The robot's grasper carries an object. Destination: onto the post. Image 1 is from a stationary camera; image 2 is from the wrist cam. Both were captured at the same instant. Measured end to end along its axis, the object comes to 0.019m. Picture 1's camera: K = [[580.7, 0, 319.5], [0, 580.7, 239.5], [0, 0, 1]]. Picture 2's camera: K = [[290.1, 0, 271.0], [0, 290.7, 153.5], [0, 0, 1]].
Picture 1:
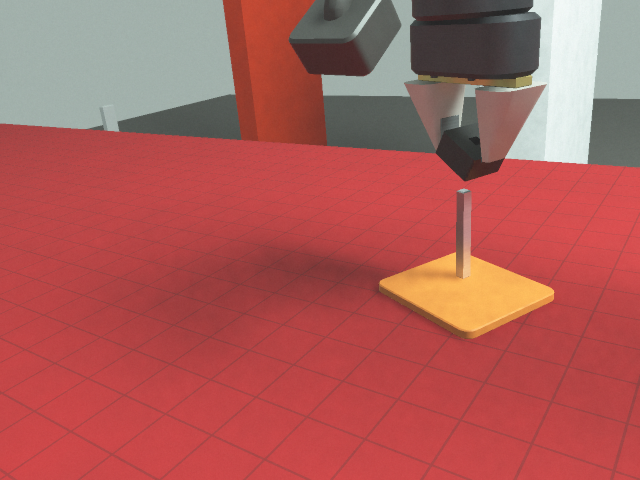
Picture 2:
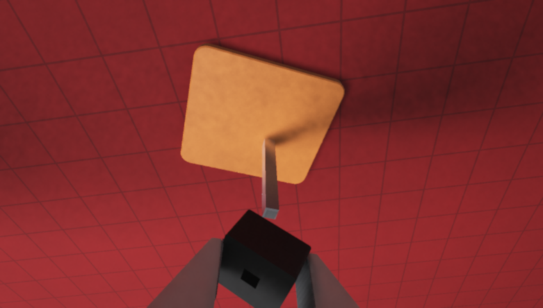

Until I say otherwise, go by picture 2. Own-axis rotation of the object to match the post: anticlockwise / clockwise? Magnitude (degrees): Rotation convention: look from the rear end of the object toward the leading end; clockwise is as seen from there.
0°

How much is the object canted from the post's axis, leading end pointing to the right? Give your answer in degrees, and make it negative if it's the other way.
27

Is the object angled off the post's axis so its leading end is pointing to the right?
yes

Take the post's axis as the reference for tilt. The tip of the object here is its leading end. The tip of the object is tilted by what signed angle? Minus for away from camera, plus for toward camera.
-10°

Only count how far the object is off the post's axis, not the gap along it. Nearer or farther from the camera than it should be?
farther

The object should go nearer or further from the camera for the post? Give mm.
Nearer, 1.4 mm.

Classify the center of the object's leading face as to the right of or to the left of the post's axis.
left

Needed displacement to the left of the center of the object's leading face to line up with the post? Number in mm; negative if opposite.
-1.1
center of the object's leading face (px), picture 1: (466, 162)
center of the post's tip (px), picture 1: (463, 190)
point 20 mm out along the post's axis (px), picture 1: (464, 163)
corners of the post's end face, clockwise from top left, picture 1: (458, 190), (463, 188), (469, 190), (463, 192)
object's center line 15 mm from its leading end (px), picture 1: (474, 145)
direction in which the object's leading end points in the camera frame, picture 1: [-0.17, 0.68, 0.71]
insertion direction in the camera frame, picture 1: [0.08, 0.92, 0.37]
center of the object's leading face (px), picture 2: (269, 249)
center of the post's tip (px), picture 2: (270, 214)
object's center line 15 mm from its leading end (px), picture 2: (254, 272)
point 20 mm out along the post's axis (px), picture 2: (271, 246)
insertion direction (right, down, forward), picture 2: [-0.03, -0.59, 0.81]
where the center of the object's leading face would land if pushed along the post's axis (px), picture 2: (268, 216)
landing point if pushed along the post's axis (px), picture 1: (466, 189)

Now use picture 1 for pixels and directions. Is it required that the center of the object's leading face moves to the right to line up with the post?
no

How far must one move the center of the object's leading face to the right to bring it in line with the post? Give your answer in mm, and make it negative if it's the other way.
-1.7
